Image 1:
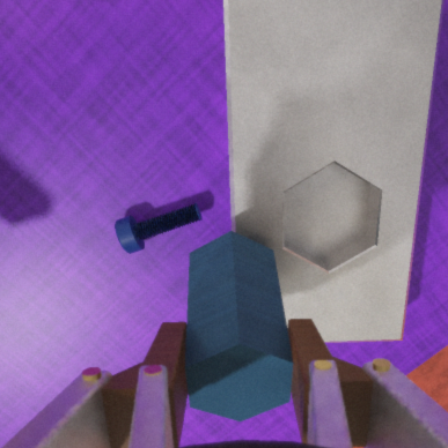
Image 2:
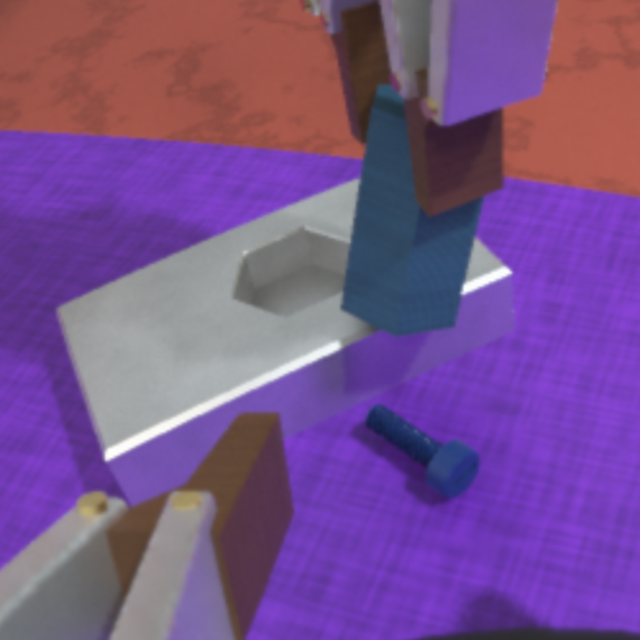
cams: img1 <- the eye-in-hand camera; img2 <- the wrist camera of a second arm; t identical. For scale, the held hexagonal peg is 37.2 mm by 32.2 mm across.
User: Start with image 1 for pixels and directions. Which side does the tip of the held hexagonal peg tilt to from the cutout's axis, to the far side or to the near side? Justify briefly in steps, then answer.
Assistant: Tip at [232, 270]
50 mm back along its center line: [238, 363]
If it were straight, that would be at [232, 322]
The difference has a component of 44.6 px to the far side
At about 2.88 px/mm, that's 44.6 / 2.88 = 15.5 mm
Its rear end leans asin(15.5 / 50) = 18° that way, so its tip points to the near side
Answer: Near side
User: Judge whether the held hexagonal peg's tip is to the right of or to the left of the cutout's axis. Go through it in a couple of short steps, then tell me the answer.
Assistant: Tip at [232, 270], cutout at [331, 219]
Gap along the axis ≈ 6.1 mm
Pushed straight in, it lands at [232, 266]
Its miss has a component of 108.9 px left
Scale that way ≈ 2.5 px/mm
Offset = 108.9 / 2.5 = 43.6 mm
Answer: Left
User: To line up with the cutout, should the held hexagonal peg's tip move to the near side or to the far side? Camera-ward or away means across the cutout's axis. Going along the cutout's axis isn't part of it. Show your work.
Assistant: Image 1: tip at [232, 270], cutout at [331, 219]
Image 2: tip at [399, 301], cutout at [294, 269]
Let g be the gap along the axis, d the offset away from image 1's camera, and s the offset to the right in image 1
s ≈ -43.6 mm
In image 1 it looks -10.4 mm out along the axis: 0.29 g + 0.89 d + 0.36 s = -10.4
In image 2 it looks -16.5 mm out along the axis: 0.79 g + 0.32 d + 0.52 s = -16.5
Solving: g = 6.2 mm, d = 3.9 mm
Answer: Near side
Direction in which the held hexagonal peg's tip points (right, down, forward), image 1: [-0.09, -0.68, 0.73]
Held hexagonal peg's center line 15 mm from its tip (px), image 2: [408, 255]
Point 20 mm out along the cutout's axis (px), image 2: [282, 218]
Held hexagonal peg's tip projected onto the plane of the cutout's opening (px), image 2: [402, 316]
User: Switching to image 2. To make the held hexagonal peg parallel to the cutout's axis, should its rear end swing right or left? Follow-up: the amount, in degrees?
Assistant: 17 degrees left
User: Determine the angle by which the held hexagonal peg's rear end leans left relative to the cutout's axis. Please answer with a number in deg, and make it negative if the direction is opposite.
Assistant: -17
